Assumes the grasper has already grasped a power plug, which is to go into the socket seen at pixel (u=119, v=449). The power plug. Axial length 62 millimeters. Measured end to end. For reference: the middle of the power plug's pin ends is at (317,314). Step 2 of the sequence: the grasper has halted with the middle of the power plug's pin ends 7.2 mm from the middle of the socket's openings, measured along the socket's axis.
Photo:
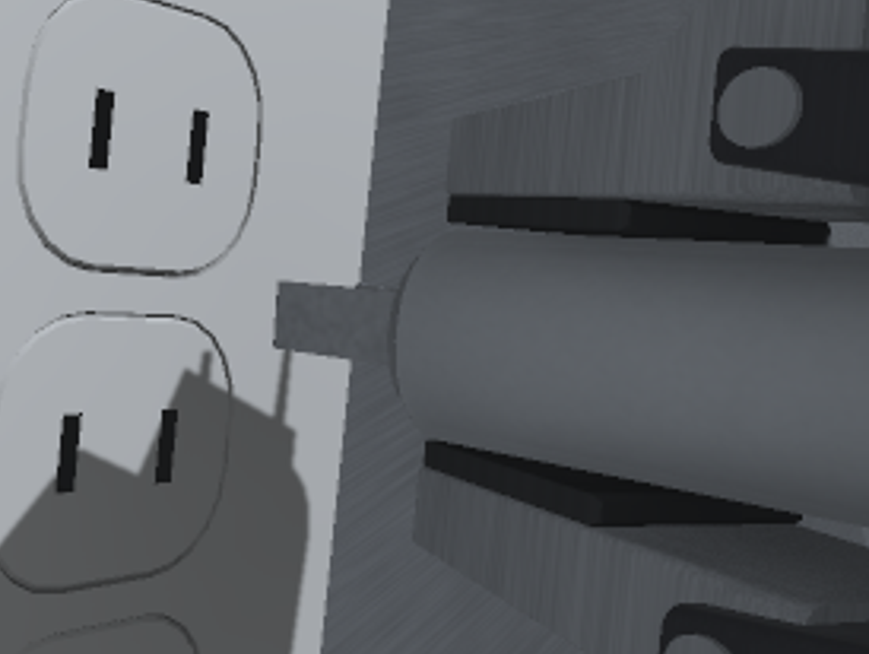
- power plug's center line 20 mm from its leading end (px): (521,339)
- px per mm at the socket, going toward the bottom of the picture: 10.9
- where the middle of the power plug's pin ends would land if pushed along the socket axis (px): (258,305)
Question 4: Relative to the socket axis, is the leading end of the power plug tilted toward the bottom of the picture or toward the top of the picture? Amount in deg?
1.7° down
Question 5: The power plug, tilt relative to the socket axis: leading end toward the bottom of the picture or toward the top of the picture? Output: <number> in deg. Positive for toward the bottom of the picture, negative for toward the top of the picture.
1.7
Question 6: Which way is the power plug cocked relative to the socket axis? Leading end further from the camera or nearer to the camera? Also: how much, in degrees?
0.4° nearer
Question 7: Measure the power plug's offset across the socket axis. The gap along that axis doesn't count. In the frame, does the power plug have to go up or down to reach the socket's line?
It has to go down in the frame.
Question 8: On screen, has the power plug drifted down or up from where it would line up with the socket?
Up
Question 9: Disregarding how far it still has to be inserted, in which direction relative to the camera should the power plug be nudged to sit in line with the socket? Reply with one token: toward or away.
toward
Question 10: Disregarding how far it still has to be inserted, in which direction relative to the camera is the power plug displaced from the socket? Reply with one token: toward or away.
away
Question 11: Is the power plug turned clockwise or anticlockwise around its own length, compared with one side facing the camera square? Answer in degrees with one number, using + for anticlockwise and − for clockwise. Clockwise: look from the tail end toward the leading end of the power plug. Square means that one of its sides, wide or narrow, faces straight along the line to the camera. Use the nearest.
3.6
